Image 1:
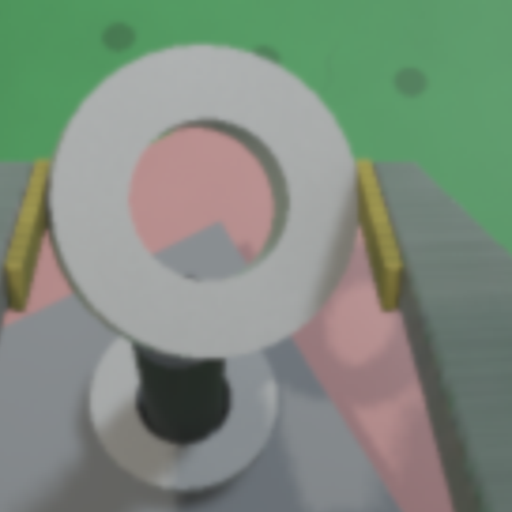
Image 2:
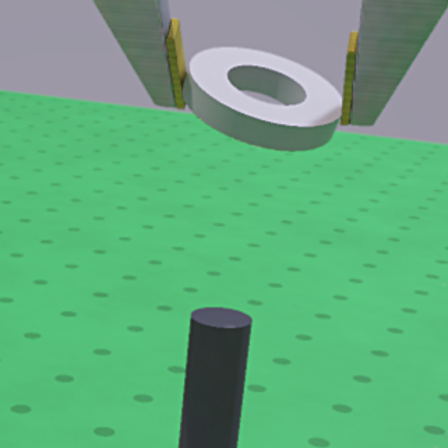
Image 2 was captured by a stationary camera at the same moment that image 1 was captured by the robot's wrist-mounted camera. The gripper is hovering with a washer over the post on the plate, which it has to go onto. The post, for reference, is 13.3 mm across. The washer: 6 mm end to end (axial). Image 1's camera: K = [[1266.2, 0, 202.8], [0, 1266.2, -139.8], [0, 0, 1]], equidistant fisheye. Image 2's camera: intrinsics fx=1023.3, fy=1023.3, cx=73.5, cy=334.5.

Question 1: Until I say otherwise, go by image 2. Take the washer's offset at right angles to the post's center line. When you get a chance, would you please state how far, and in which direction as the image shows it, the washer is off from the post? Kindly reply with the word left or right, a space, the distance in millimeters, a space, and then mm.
right 3 mm
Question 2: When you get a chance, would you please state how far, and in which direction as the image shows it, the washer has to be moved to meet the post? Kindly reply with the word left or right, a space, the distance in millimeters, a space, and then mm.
left 3 mm
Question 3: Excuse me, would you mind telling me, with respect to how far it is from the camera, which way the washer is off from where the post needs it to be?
Too near the camera
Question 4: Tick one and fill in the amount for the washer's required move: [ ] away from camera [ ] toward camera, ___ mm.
Away from camera, 2 mm
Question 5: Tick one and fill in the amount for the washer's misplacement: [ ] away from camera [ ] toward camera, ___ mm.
Toward camera, 2 mm
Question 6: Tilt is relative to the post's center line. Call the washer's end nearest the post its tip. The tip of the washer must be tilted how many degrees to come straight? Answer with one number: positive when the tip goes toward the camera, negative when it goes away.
+17°
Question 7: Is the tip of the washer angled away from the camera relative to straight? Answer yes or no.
yes
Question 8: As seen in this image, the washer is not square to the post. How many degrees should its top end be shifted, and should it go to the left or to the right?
12 degrees, to the left
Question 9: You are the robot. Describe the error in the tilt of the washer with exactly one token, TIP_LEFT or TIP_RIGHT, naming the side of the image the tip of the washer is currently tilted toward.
TIP_LEFT
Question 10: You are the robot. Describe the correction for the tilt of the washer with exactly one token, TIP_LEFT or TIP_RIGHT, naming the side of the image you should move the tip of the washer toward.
TIP_RIGHT
